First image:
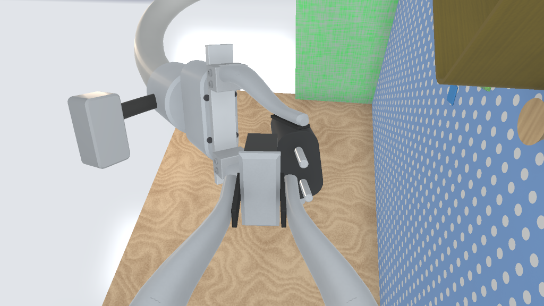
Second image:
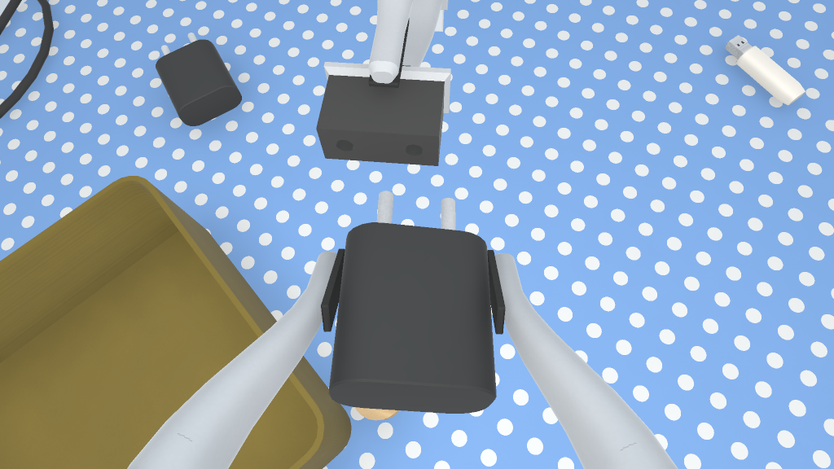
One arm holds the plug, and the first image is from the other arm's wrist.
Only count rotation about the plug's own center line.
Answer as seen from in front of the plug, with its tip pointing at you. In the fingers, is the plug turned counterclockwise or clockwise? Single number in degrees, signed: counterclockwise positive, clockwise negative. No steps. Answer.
+9

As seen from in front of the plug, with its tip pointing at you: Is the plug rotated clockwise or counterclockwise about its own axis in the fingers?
Counterclockwise

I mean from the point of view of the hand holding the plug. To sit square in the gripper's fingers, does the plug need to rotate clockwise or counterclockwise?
Counterclockwise

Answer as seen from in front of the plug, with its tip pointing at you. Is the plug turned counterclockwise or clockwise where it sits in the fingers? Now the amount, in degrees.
Counterclockwise, 9°
